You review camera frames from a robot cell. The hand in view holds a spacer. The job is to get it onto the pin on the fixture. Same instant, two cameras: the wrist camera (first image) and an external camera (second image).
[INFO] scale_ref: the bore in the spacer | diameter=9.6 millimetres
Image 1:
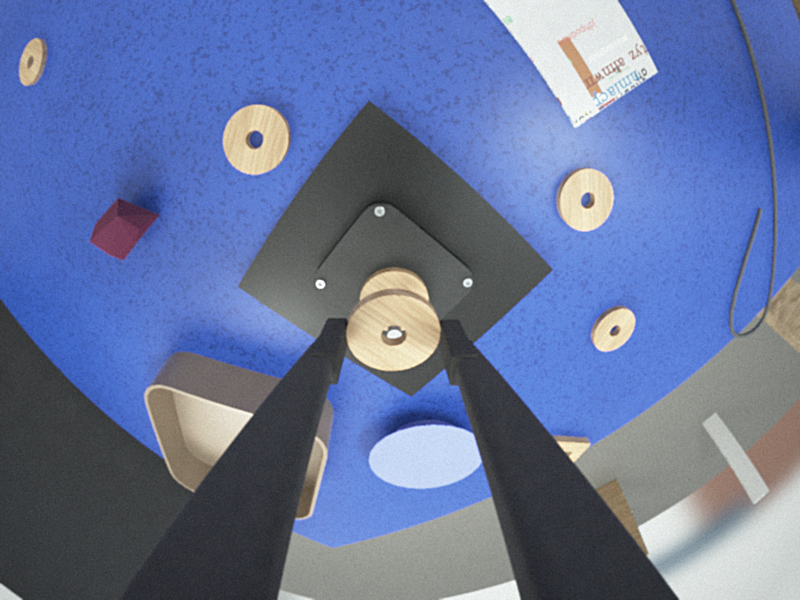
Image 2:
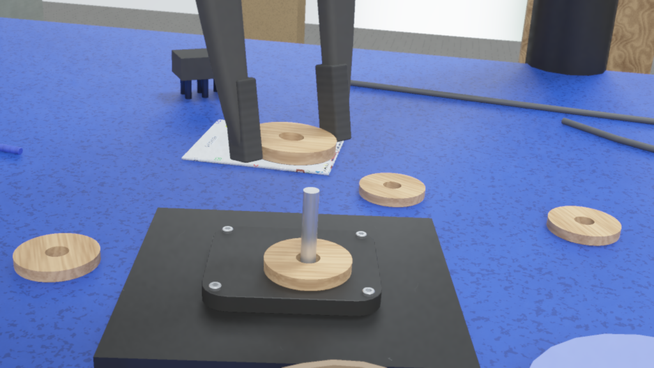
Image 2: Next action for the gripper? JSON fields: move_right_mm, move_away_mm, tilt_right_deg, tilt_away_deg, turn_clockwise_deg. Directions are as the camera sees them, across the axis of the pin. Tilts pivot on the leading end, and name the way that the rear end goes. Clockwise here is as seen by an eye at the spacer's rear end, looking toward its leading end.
{"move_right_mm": 8.6, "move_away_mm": -9.3, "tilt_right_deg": -3, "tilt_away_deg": 0, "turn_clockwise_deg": 0}
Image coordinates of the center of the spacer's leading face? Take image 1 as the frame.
[393, 327]
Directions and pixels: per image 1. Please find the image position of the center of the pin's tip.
[394, 335]
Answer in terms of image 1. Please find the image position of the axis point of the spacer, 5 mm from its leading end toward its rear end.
[393, 335]
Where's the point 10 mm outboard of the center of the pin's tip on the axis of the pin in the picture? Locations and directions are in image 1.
[394, 350]
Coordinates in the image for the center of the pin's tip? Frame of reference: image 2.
[311, 190]
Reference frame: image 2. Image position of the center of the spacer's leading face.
[290, 149]
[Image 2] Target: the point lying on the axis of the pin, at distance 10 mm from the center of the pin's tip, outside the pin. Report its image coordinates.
[312, 165]
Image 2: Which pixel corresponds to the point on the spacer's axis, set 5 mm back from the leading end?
[291, 136]
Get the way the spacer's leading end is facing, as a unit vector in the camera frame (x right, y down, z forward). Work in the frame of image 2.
[-0.10, 0.92, 0.38]
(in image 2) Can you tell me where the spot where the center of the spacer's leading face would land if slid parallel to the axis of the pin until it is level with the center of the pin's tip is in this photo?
[289, 179]
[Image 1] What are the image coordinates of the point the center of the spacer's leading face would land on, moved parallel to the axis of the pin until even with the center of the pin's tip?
[392, 310]
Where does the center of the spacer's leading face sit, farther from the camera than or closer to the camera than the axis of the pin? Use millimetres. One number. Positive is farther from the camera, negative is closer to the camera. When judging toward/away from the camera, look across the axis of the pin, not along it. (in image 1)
-12.6
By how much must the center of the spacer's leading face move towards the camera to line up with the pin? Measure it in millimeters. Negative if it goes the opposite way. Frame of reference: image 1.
-12.6
